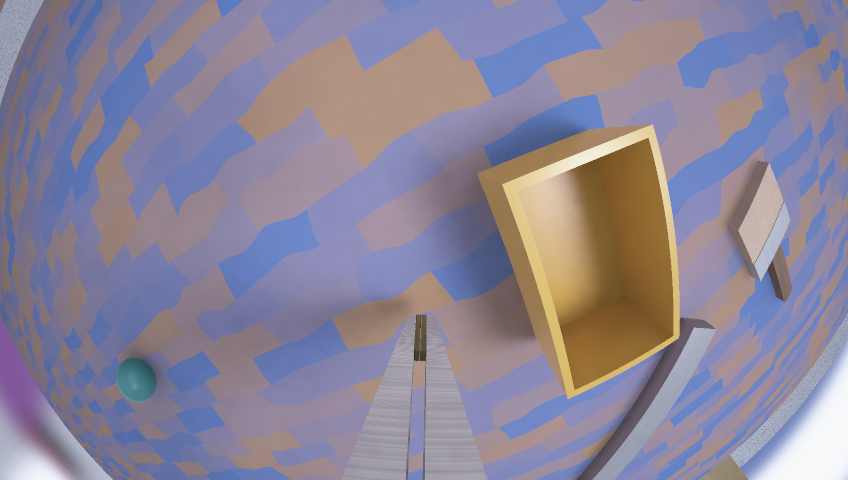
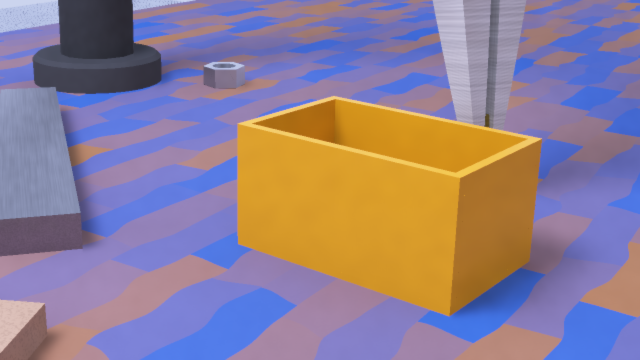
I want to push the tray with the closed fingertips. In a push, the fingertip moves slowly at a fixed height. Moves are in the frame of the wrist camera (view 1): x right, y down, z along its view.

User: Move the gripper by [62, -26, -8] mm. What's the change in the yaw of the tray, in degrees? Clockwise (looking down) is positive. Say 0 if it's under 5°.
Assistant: 0

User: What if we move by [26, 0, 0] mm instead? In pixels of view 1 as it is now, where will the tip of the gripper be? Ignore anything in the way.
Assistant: [474, 318]

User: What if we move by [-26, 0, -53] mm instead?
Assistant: [338, 357]

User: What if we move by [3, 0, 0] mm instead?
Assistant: [427, 319]
